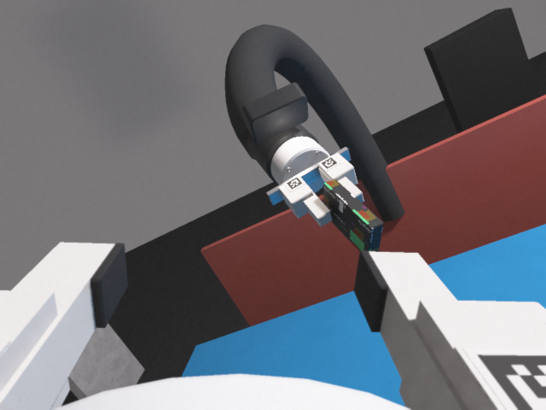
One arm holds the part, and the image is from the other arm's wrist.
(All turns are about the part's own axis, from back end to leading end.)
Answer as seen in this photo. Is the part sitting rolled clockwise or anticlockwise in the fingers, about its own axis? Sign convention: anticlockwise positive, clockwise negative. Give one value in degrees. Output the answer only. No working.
-16
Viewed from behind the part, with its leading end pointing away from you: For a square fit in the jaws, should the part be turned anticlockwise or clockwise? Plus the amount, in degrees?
Clockwise, 16°
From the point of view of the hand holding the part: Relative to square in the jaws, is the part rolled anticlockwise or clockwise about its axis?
Anticlockwise
